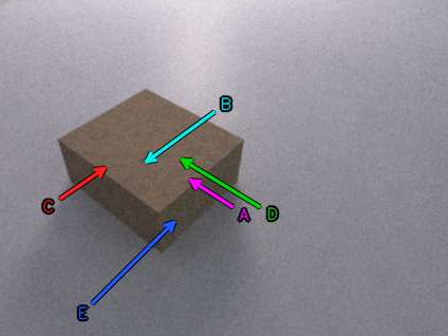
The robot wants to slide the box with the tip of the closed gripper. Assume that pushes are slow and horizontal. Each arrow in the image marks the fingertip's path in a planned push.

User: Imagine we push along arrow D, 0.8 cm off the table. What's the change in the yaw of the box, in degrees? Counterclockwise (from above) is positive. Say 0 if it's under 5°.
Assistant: 23
